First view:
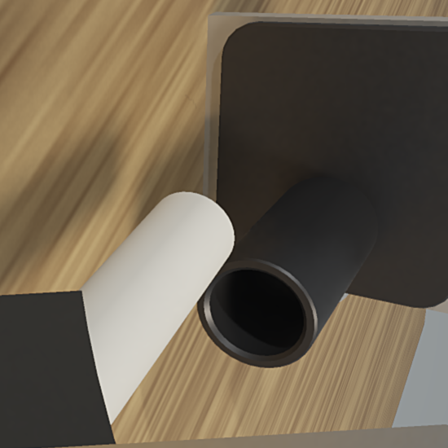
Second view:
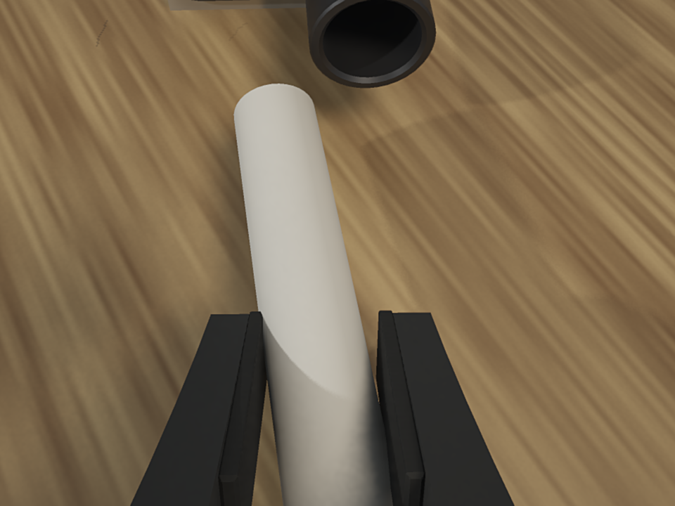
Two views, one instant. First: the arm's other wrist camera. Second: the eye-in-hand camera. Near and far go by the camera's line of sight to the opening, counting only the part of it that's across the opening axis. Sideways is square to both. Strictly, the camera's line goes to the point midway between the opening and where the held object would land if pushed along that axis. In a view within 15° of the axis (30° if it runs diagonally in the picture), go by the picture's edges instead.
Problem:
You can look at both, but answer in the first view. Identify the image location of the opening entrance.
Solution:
[253, 315]
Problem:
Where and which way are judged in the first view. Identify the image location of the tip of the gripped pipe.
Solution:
[191, 231]
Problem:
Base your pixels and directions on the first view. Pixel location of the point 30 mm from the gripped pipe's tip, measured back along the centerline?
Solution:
[117, 323]
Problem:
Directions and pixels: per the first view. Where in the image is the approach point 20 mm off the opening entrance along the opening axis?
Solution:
[212, 367]
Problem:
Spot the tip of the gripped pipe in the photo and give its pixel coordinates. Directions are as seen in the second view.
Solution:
[274, 114]
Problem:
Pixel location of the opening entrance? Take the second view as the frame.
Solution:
[372, 44]
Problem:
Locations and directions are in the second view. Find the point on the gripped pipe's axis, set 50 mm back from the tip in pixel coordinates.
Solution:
[314, 347]
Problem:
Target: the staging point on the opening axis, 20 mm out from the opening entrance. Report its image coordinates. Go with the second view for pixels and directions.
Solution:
[384, 125]
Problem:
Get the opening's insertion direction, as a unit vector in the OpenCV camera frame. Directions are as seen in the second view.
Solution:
[-0.08, -0.87, 0.48]
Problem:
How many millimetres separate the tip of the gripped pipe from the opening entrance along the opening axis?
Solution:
8.0 mm
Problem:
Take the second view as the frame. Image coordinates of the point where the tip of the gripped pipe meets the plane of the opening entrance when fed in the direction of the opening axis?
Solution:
[273, 84]
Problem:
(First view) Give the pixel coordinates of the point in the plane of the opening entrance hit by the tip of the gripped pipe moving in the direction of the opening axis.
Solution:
[209, 215]
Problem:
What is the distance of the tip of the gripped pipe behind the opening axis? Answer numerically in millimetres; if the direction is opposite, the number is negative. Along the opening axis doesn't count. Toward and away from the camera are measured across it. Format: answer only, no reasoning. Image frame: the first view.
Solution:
-10.6
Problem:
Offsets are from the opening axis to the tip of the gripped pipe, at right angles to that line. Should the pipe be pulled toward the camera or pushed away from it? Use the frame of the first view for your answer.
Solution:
pushed
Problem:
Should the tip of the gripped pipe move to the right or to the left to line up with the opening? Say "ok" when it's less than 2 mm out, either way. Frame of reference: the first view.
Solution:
Right
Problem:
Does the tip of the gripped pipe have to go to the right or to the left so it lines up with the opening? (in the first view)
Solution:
Right
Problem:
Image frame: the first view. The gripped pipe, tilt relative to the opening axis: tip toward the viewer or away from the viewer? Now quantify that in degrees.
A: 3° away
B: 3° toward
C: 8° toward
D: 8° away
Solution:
B
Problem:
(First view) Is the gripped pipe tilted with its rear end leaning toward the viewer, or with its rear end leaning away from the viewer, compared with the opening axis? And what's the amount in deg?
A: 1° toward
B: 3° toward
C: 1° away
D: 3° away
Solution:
D
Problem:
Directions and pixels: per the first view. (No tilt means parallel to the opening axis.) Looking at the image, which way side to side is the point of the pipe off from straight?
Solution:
Left
